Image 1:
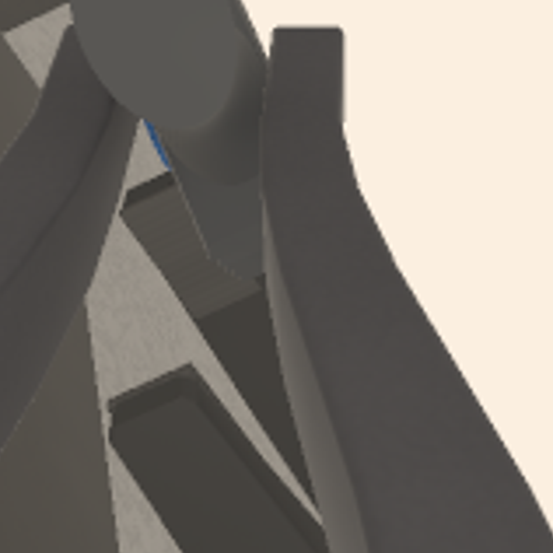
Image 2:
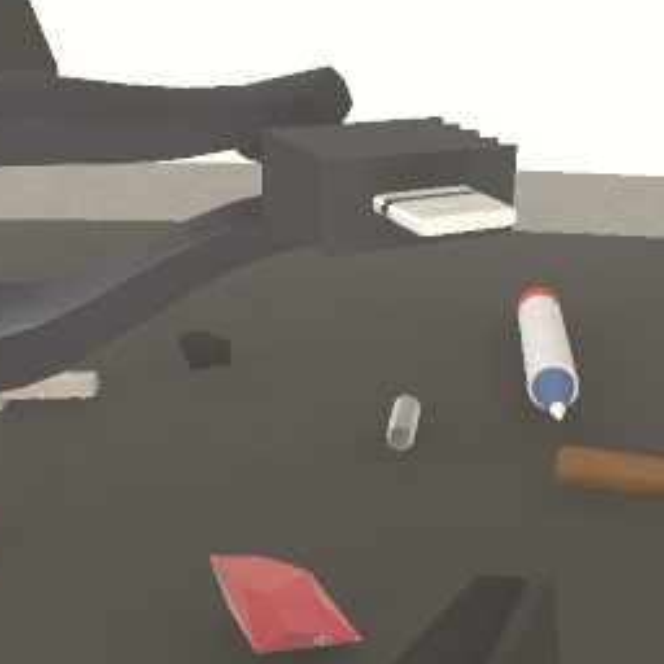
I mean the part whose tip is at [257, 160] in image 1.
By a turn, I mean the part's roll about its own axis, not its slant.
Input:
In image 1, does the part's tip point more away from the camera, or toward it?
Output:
Away

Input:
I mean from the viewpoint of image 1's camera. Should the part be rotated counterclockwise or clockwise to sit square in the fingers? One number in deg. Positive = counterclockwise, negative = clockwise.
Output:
-24
